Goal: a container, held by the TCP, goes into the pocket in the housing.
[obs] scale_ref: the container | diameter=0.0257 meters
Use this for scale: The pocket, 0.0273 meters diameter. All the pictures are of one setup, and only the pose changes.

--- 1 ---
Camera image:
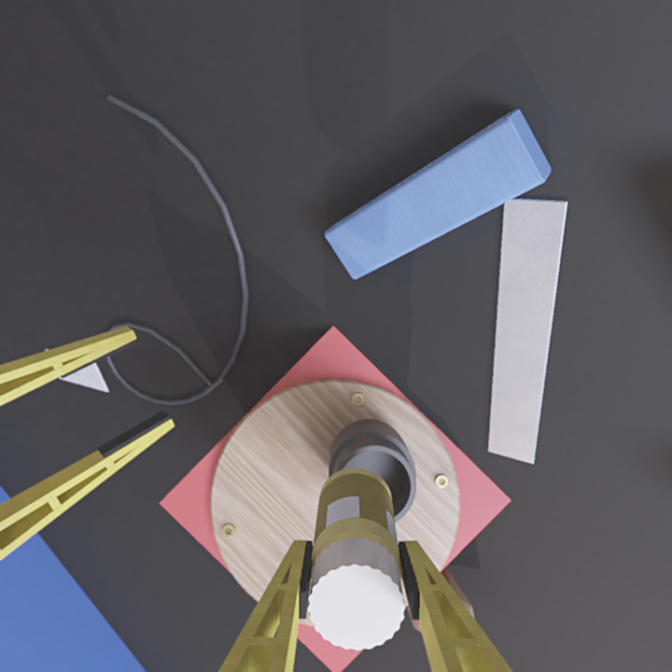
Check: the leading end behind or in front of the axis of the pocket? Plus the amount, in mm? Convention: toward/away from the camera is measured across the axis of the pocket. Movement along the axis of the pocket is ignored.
0.0 mm

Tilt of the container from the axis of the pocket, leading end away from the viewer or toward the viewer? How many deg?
9° toward

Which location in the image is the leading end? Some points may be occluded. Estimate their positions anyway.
(355, 498)

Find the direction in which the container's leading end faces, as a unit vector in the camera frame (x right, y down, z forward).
[0.03, -0.18, 0.98]

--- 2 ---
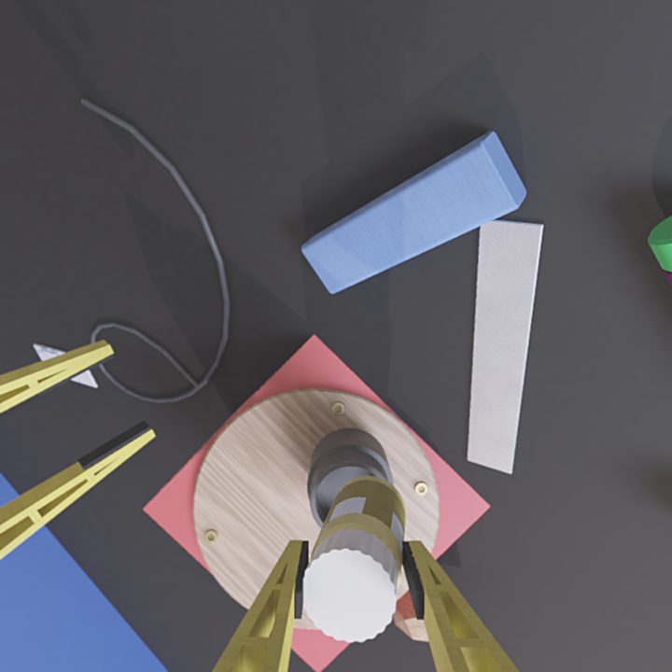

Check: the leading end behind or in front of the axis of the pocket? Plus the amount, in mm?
1.2 mm in front

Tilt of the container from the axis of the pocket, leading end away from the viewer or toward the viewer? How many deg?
1° away

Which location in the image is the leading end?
(370, 509)

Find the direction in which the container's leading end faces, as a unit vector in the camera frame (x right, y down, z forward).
[0.17, -0.06, 0.98]

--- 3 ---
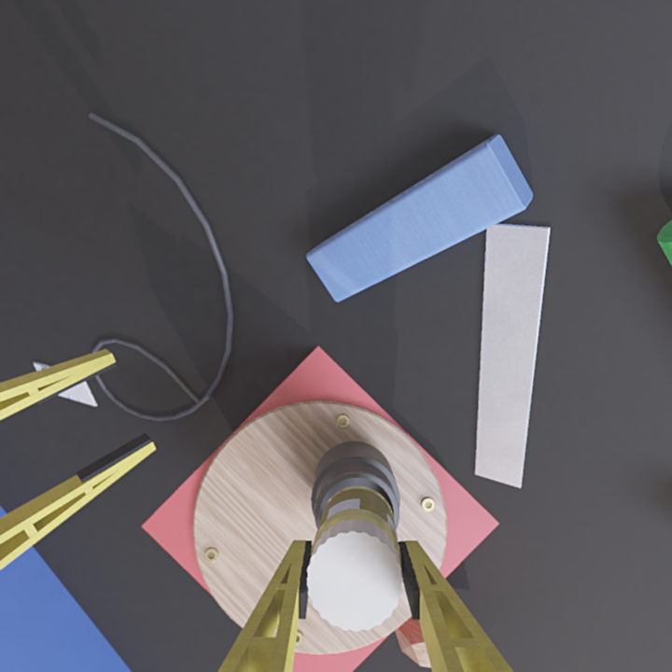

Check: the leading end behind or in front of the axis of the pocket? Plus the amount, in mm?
0.7 mm behind

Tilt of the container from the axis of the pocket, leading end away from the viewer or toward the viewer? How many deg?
6° away

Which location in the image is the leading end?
(357, 521)

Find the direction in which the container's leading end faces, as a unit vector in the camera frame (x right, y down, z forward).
[0.06, 0.09, 0.99]

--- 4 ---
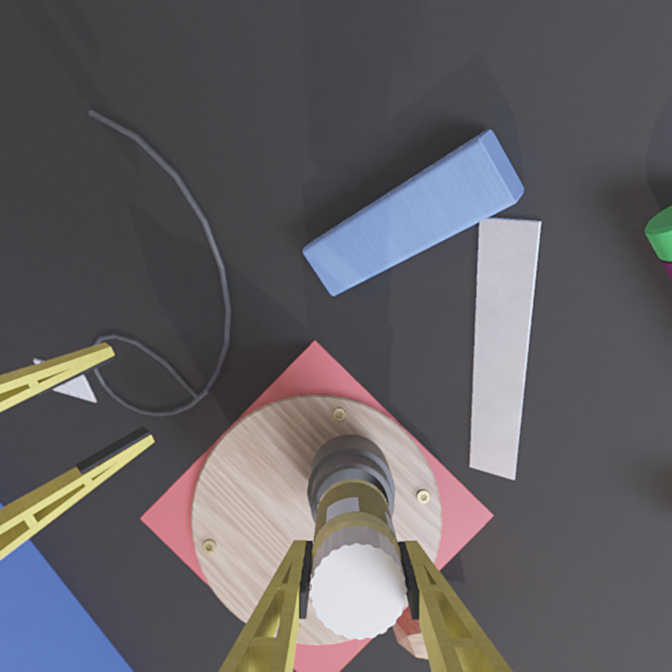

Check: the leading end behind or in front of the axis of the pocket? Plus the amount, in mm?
0.0 mm

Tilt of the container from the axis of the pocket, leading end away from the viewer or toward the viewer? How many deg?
0°

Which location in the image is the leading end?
(352, 512)

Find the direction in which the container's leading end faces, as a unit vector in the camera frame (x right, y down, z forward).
[0.00, -0.01, 1.00]

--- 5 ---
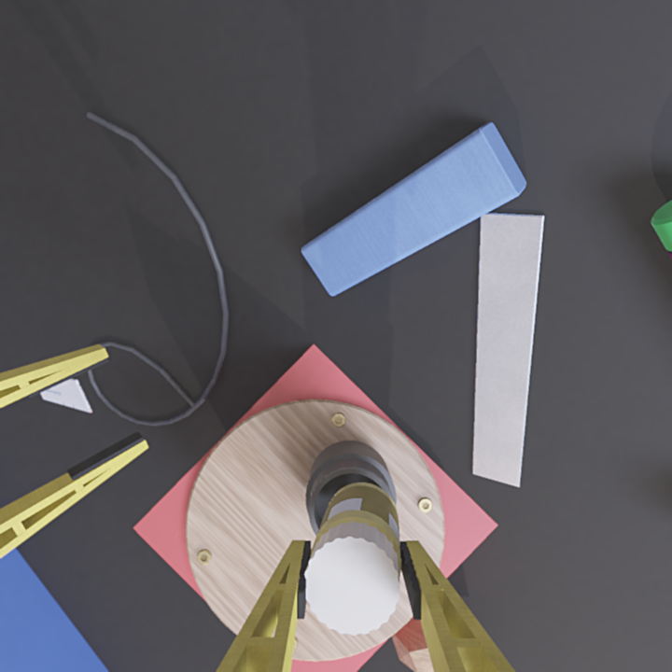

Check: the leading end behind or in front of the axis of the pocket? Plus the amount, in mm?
2.2 mm behind

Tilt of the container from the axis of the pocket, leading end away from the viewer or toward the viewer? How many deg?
2° away

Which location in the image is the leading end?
(362, 517)

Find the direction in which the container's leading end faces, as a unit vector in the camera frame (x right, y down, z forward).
[0.10, 0.04, 0.99]

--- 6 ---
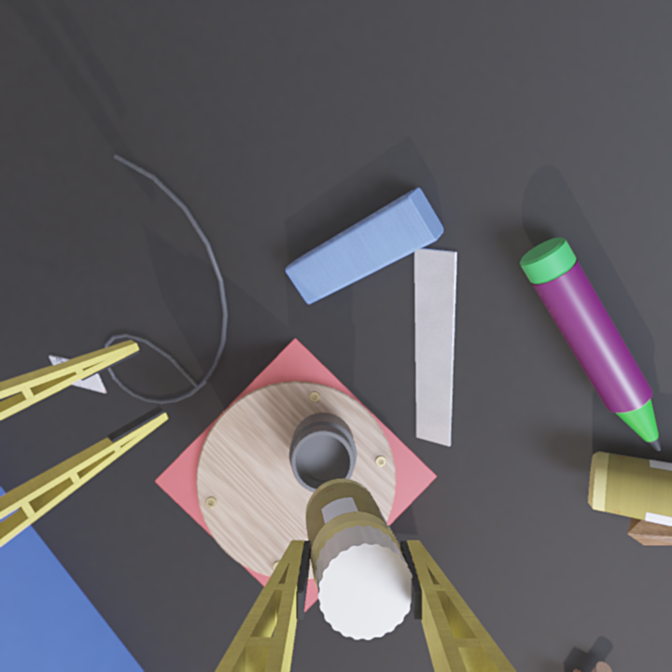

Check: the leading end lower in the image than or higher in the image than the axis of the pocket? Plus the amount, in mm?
0.9 mm higher

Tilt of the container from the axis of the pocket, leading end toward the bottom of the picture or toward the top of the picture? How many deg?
0°

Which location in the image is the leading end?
(340, 512)

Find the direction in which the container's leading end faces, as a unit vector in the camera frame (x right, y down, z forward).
[-0.11, -0.01, 0.99]

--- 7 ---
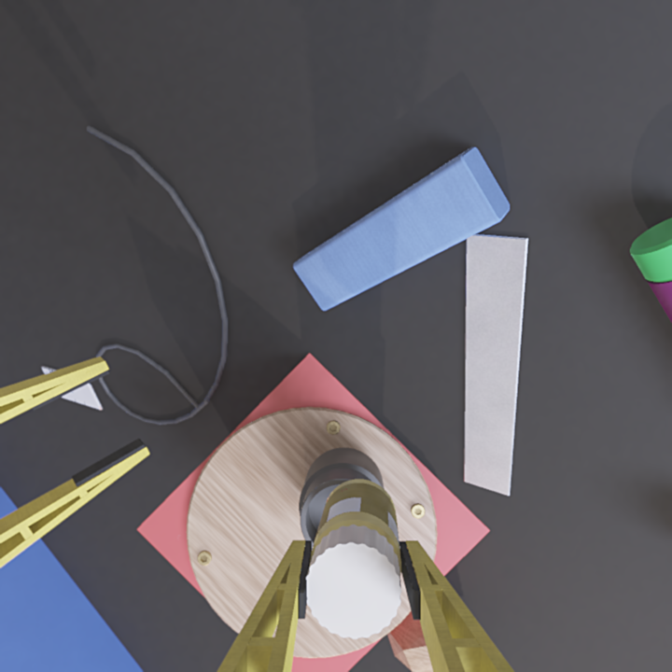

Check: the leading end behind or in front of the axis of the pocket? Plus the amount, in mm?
5.7 mm in front

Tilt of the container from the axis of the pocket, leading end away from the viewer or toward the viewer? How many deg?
0°

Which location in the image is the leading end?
(360, 513)

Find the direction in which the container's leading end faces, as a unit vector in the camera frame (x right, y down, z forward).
[0.08, 0.00, 1.00]

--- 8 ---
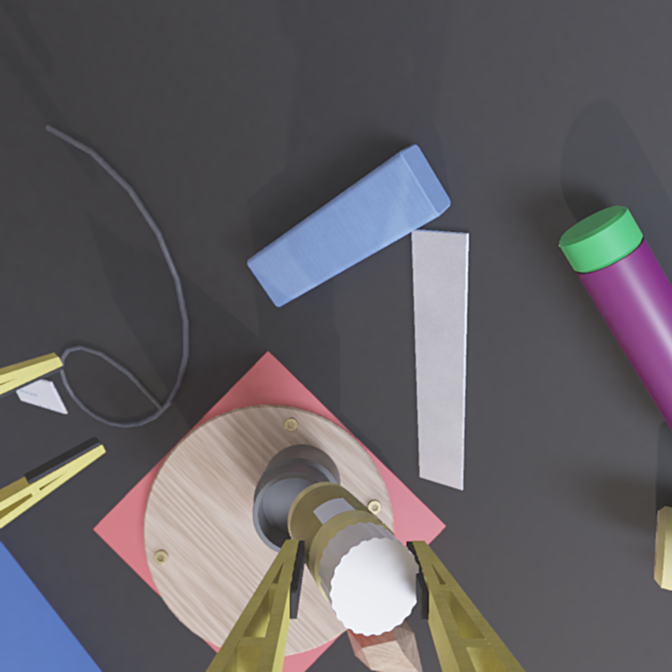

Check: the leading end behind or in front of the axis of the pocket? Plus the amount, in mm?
4.4 mm in front

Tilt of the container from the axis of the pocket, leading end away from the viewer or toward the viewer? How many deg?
3° away

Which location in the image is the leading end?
(322, 516)

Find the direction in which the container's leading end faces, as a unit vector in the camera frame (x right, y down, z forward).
[-0.28, 0.02, 0.96]
